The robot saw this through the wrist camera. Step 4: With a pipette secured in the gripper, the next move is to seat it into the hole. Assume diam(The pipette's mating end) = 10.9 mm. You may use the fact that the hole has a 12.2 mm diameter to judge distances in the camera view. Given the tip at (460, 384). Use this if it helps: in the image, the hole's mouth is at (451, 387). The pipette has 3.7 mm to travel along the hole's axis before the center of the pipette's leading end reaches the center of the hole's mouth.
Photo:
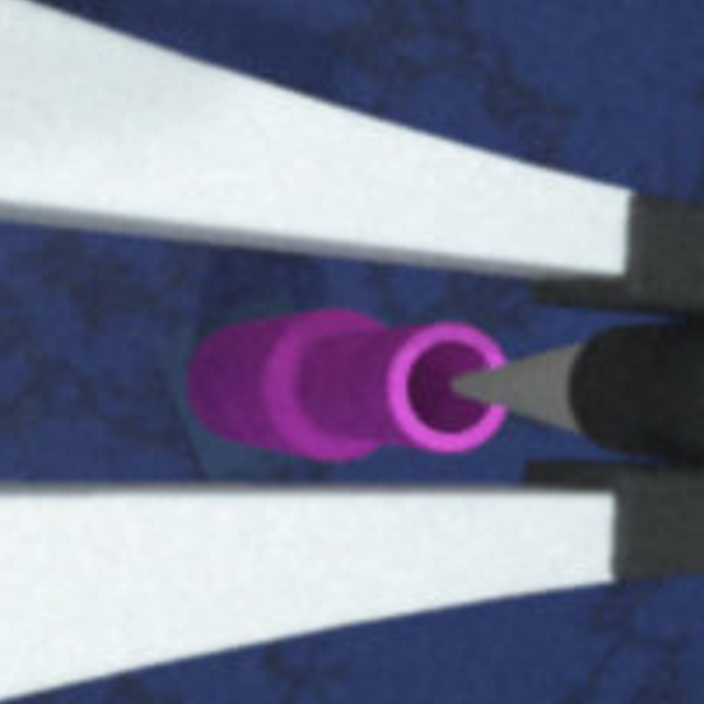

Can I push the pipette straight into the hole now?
Yes. It's lined up and straight, so push it straight in.
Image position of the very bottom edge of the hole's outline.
(450, 434)
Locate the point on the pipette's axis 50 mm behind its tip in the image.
(618, 388)
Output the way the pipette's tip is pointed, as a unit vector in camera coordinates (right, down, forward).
[-0.38, 0.04, 0.92]
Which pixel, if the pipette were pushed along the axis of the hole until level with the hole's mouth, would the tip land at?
(451, 384)
